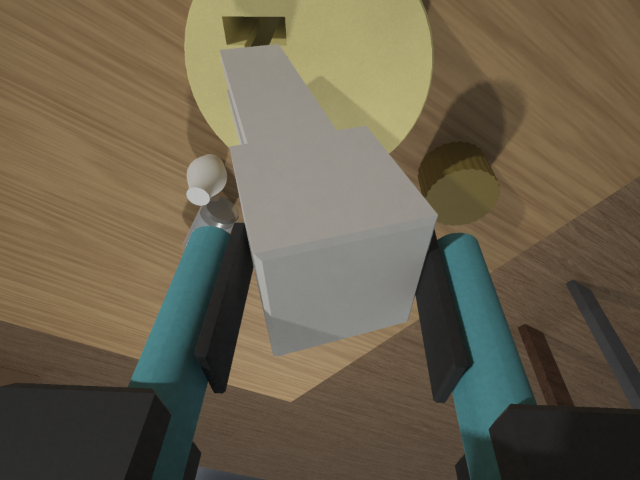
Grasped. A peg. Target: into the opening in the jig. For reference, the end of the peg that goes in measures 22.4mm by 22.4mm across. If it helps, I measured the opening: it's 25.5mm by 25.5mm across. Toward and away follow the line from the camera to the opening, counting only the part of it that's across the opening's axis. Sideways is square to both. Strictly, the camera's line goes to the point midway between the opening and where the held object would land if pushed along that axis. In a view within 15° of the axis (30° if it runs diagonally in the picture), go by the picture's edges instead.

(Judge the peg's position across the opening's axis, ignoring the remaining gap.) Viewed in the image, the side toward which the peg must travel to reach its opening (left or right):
Left

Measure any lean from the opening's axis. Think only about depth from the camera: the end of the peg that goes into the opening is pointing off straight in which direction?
Away from the camera

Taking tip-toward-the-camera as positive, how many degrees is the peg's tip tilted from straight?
-11 degrees

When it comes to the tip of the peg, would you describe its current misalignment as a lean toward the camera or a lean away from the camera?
Away

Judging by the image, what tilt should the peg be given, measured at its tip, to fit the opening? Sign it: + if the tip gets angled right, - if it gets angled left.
16°

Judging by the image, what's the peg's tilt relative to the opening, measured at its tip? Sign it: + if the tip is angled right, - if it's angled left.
-16°

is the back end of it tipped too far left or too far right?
right

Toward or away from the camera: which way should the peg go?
Toward the camera

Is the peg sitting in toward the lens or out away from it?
out

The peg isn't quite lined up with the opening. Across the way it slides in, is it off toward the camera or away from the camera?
away
